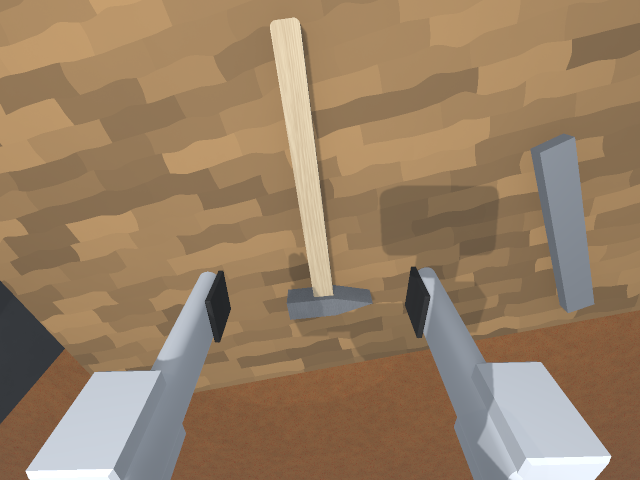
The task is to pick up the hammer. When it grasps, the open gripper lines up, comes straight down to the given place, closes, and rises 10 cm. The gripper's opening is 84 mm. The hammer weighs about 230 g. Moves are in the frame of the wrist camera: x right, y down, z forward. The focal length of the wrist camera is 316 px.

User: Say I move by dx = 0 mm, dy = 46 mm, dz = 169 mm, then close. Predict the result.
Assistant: It slips out as the fingers close.

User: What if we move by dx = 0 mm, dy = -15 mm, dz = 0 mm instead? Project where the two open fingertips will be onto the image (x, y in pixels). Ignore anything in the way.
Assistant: (227, 256) and (407, 253)

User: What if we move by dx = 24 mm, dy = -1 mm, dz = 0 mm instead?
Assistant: (279, 287) and (458, 283)

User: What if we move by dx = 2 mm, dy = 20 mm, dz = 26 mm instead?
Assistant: (244, 318) and (397, 315)

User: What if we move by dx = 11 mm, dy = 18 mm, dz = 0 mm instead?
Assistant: (251, 328) and (431, 324)
